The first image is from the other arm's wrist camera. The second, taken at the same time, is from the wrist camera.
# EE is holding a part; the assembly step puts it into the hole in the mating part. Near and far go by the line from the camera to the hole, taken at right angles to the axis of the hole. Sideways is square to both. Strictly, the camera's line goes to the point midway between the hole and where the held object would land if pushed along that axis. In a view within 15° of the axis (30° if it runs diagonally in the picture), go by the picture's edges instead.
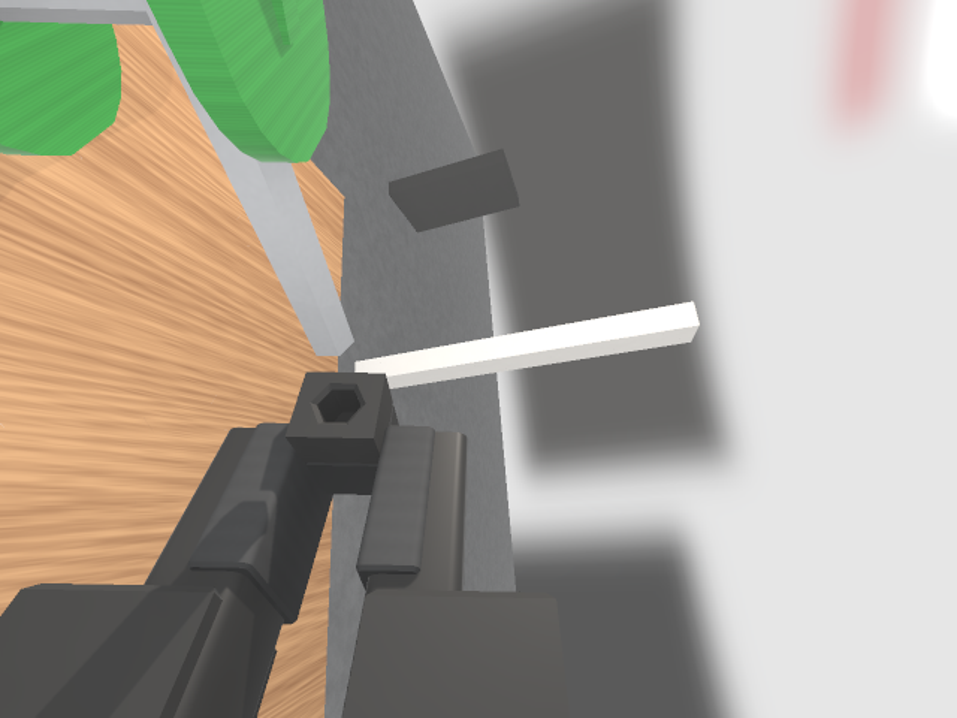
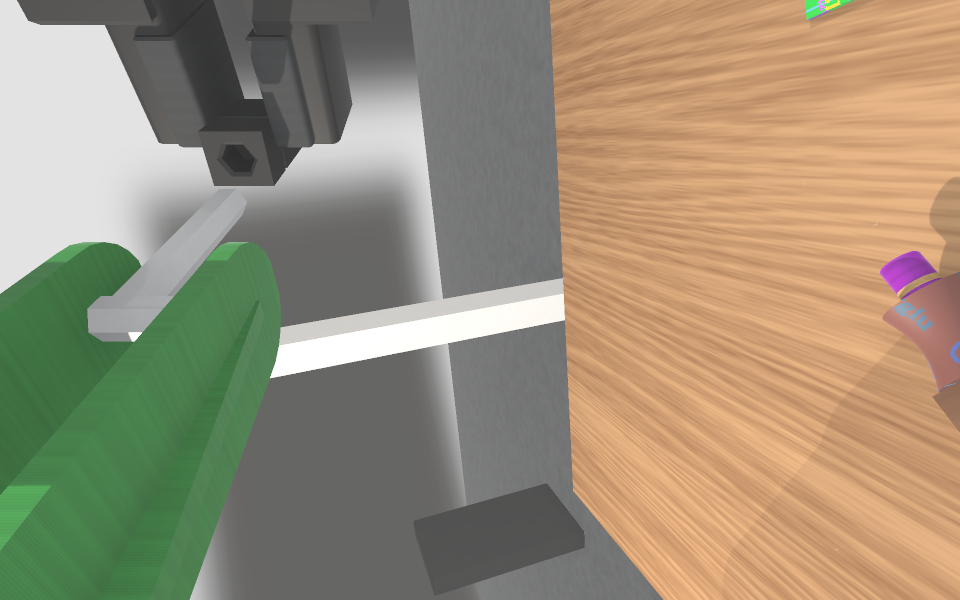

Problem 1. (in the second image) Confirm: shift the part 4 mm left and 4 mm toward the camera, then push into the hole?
Yes. It's already straight, so go ahead.
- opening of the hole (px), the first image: (338, 403)
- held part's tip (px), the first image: (332, 342)
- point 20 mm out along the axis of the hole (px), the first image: (296, 310)
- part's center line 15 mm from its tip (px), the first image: (299, 263)
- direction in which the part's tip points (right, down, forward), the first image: [-0.02, 0.58, 0.81]
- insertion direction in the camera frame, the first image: [-0.02, 0.61, 0.79]
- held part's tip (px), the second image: (231, 201)
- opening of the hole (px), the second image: (237, 159)
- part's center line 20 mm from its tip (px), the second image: (189, 248)
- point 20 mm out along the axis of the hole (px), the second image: (197, 201)
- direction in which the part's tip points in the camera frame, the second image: [0.00, -0.56, 0.83]
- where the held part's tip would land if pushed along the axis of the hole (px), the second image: (244, 185)
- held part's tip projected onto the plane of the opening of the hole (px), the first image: (344, 372)
